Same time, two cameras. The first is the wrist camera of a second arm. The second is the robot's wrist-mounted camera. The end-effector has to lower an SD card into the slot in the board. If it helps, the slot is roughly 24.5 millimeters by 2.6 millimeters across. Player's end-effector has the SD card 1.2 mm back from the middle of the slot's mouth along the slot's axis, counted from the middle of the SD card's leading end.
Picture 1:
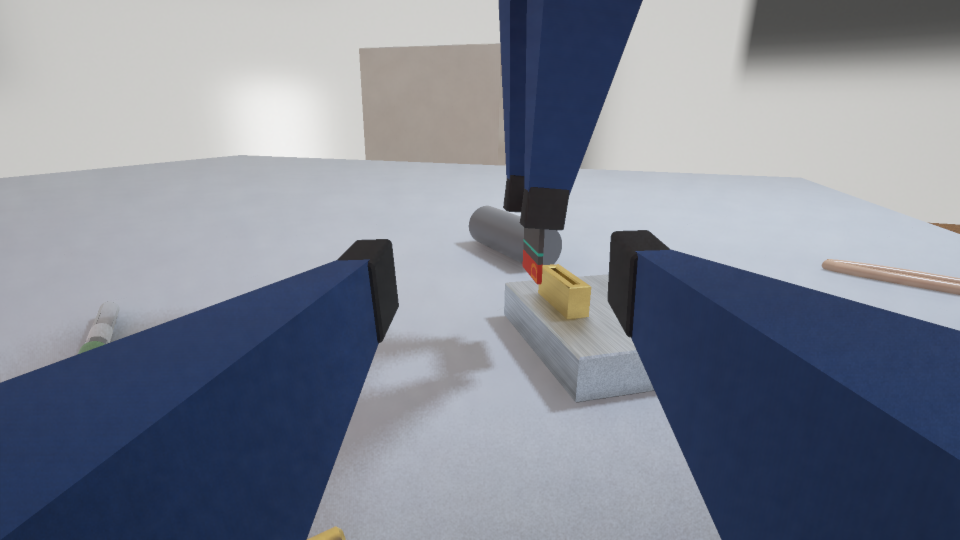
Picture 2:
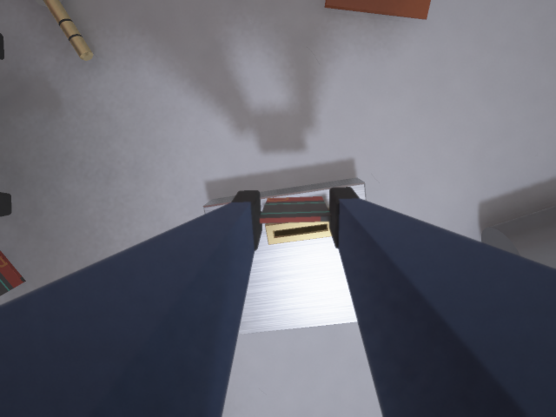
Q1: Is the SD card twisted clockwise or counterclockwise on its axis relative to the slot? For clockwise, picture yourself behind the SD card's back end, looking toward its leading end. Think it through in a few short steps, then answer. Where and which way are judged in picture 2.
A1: Across its leading end, its midline runs from (267, 200) to (321, 198)
Matched to the slot, that would run from (268, 203) to (321, 195)
So it's rolled about 7° clockwise
Answer: clockwise
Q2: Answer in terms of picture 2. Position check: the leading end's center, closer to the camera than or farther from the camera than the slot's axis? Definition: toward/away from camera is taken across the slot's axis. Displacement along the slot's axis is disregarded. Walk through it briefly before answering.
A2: Picture 2: leading end at (294, 199), slot at (300, 230)
Picture 1: leading end at (531, 275), slot at (563, 274)
Let g be the gap along the axis, d the offset away from picture 2's camera, and s the offset to the right in picture 2
s ≈ -1.7 mm
In picture 2 it looks -14.1 mm out along the axis: 0.32 g + 0.95 d + 0.02 s = -14.1
In picture 1 it looks -1.1 mm out along the axis: 0.95 g + 0.11 d + 0.29 s = -1.1
Solving: g = 1.1 mm, d = -15.2 mm
Answer: closer
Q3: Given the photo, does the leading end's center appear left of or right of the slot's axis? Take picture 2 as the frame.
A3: left
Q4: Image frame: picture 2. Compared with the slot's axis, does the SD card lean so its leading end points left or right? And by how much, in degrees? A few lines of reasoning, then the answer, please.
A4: Leading end at (294, 199)
30 mm back along its center line: (295, 218)
If it were straight, that would be at (295, 218)
The difference has a component of 0.0 px right
At about 2.95 px/mm, that's 0.0 / 2.95 = 0.0 mm
Its back end leans asin(0.0 / 30) = 0° that way
Answer: 0°
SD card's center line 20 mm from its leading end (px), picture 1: (533, 229)
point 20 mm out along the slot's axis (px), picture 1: (567, 230)
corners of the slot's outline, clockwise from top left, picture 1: (550, 266), (555, 266), (579, 283), (573, 284)
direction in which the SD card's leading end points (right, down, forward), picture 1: [-0.01, 0.95, 0.31]
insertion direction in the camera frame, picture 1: [-0.01, 0.95, 0.31]
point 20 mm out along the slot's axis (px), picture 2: (301, 247)
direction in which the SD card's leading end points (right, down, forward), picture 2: [0.05, -0.25, 0.97]
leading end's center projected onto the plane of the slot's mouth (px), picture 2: (294, 198)
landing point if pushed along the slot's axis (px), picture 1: (531, 277)
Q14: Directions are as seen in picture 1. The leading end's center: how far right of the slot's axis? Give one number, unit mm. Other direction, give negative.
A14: -13.9
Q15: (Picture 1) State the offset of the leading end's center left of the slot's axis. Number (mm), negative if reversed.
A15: 13.9
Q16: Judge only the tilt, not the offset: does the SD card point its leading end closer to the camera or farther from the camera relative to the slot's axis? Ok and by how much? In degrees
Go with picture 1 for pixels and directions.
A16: 0°
